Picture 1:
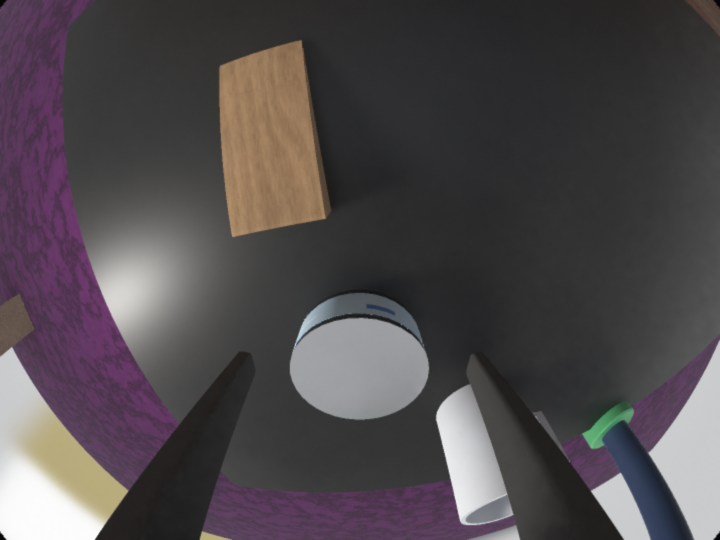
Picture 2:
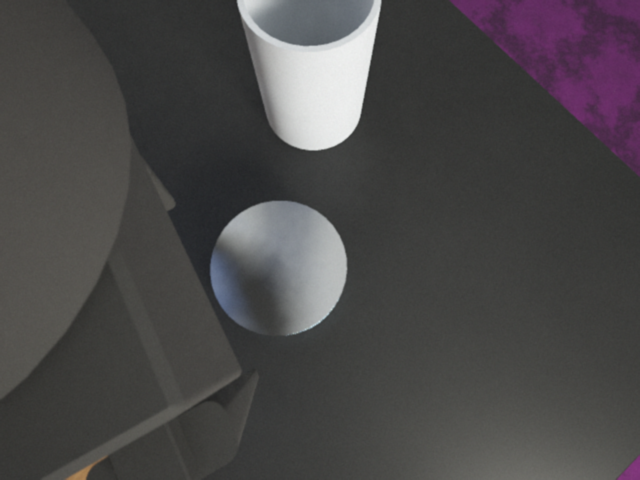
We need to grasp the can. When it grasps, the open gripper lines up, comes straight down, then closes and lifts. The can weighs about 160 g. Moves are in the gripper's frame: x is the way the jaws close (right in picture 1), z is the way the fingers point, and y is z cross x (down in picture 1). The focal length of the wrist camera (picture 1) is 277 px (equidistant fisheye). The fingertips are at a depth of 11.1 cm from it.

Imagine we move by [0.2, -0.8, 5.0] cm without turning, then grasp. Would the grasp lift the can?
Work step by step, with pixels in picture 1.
Open fingertips: [282, 296] and [445, 296]
Their height above the table: 2.0 cm
Way in: clear.
The fingers overlap it by 1.5 cm from their tips.
They meet a corner or a slope.
That's too steep for friction to hold.
Answer: No
